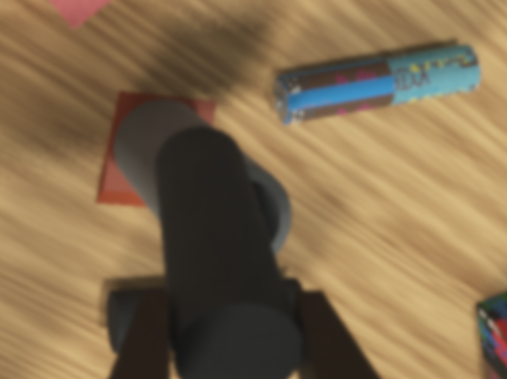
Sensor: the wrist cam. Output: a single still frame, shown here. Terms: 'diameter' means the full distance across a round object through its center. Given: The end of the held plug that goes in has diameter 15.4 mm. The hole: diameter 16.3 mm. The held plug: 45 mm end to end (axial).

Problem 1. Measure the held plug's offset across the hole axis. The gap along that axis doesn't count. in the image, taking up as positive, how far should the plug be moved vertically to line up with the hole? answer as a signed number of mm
-12.5 mm

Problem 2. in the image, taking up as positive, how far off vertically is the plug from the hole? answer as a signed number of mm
+12.5 mm

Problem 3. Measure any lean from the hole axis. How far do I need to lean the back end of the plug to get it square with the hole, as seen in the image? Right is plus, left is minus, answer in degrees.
11°

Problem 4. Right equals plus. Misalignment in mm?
-8.4 mm

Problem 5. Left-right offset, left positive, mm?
8.4 mm

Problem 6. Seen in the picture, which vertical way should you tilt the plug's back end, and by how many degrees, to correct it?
Up, 14°

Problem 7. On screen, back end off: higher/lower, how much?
Lower, 14°

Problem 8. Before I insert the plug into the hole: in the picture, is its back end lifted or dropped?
Dropped
